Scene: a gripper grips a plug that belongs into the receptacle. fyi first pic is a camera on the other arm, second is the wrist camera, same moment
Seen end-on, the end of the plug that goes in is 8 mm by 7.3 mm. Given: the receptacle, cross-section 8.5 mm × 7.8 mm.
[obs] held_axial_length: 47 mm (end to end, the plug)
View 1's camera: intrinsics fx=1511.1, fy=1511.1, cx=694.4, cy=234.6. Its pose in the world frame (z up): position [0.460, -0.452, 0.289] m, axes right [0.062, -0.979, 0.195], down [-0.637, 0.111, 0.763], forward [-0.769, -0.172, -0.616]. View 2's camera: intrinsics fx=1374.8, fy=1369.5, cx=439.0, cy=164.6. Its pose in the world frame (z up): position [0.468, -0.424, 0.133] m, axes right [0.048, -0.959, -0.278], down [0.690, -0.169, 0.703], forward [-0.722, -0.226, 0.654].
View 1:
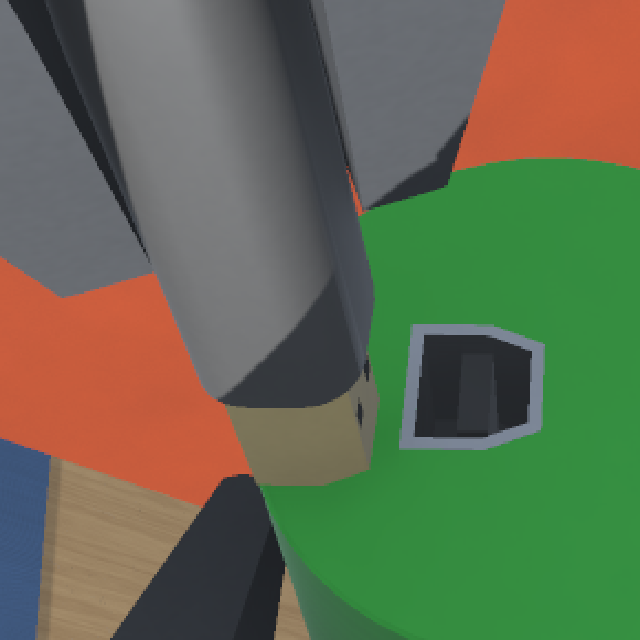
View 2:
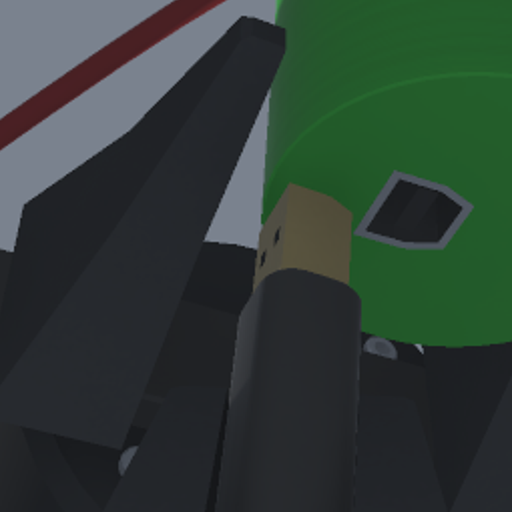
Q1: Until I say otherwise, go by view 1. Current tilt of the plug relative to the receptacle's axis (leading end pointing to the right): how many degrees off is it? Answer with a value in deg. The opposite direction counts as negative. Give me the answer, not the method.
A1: 2
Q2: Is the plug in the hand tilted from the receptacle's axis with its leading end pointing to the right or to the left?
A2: Right
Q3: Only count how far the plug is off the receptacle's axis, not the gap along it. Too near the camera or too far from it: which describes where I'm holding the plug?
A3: Too near the camera.
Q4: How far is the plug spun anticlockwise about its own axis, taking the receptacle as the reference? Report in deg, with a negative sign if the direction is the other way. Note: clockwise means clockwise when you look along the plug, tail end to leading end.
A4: -1
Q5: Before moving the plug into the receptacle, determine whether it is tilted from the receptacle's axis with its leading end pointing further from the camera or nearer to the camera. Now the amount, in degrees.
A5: Nearer, 1°
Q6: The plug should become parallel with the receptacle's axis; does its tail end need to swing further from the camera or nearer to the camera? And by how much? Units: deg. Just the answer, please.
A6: Nearer, 1°
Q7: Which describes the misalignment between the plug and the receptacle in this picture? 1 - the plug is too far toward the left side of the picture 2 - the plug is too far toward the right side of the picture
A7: 1
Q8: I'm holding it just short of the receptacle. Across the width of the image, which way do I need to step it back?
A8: To the right.
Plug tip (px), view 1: [321, 435]
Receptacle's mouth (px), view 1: [474, 385]
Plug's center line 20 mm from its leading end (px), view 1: [264, 256]
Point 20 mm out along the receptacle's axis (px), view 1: [459, 209]
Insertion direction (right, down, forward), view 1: [-0.07, 0.61, 0.79]
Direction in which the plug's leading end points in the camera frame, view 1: [-0.03, 0.62, 0.78]
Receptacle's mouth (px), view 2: [416, 215]
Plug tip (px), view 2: [308, 217]
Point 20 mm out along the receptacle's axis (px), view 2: [422, 376]
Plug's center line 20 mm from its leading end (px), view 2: [295, 375]
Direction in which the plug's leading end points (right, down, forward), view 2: [-0.01, -0.70, 0.72]
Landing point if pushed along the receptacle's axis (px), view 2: [308, 214]
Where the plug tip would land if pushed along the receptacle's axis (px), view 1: [321, 437]
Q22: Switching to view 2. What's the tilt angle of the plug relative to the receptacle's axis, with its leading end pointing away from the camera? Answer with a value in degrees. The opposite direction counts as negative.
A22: 2
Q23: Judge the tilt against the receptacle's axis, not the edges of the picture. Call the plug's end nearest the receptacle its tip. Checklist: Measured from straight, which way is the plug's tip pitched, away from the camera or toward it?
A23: The tip is pitched 2° away from the camera.
